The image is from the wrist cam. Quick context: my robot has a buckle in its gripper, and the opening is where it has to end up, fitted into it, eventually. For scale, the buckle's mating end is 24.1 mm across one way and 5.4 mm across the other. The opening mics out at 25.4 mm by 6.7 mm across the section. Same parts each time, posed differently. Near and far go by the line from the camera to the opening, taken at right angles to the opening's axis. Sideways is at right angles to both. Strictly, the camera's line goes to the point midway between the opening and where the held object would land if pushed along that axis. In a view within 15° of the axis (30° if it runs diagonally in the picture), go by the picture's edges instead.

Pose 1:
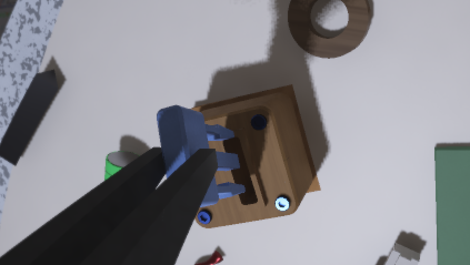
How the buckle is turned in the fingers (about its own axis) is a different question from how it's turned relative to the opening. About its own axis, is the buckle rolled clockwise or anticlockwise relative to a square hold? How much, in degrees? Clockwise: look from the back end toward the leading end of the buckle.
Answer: Anticlockwise, 14°

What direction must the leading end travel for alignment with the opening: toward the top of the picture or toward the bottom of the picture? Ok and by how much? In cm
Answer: Down, 0.46 cm
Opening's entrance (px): [240, 171]

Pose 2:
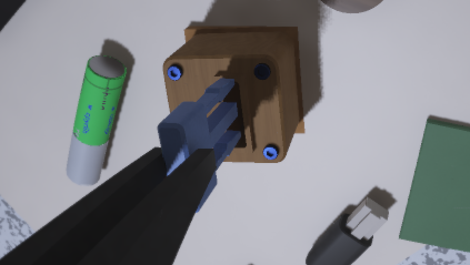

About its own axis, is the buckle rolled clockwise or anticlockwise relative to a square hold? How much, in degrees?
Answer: 0°

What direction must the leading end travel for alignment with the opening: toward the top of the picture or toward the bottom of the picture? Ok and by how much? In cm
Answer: Down, 0.36 cm
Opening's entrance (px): [233, 115]

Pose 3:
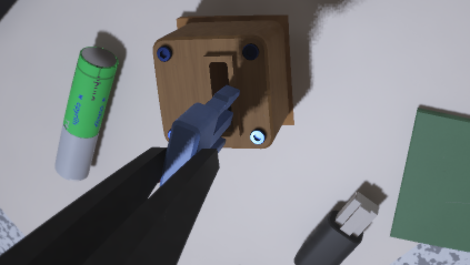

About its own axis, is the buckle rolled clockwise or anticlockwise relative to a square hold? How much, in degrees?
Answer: Clockwise, 21°

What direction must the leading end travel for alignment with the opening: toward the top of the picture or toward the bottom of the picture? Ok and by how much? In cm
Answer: Up, 0.57 cm
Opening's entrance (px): [221, 97]

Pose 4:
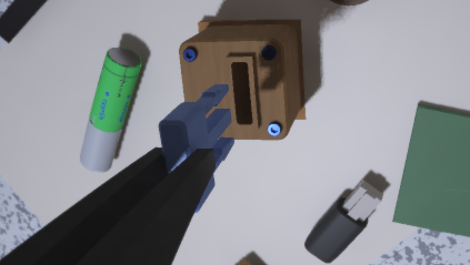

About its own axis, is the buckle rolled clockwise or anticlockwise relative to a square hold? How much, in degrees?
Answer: 0°

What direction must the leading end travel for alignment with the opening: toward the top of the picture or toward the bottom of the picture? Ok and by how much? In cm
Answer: 0.00 cm
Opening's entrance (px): [242, 93]

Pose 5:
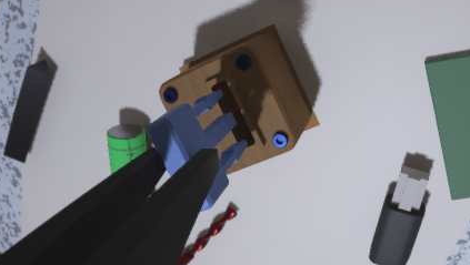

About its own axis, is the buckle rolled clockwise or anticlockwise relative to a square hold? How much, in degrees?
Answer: Anticlockwise, 22°

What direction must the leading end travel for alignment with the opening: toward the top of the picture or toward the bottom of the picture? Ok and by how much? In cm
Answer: Down, 0.02 cm
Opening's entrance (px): [233, 115]

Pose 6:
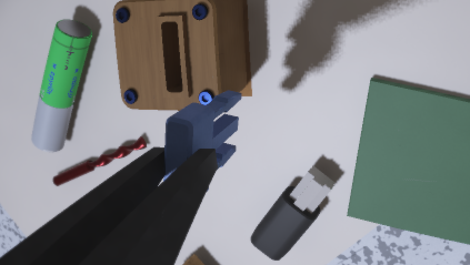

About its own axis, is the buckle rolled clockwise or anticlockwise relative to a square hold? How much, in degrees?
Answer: Clockwise, 11°

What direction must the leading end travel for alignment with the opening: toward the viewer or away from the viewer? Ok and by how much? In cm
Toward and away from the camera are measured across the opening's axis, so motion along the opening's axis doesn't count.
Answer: Away, 0.89 cm
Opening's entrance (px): [171, 57]

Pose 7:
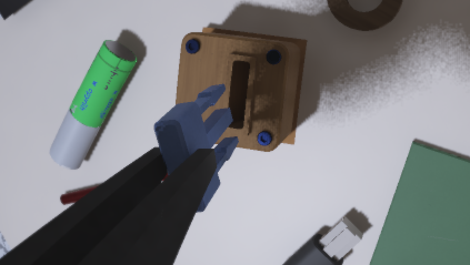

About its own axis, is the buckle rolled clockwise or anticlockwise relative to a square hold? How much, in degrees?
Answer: Anticlockwise, 8°

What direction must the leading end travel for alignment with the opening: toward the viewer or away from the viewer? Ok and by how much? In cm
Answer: Toward, 0.29 cm
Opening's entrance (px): [238, 94]

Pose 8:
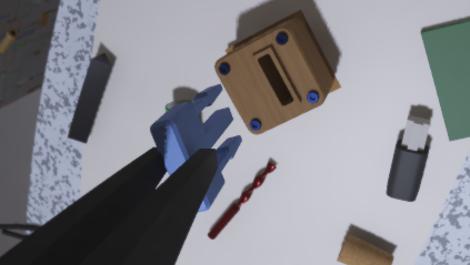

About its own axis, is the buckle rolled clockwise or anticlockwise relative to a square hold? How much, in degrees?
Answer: Anticlockwise, 15°

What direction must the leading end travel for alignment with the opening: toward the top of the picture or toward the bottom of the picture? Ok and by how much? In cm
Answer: Down, 0.45 cm
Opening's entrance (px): [275, 80]
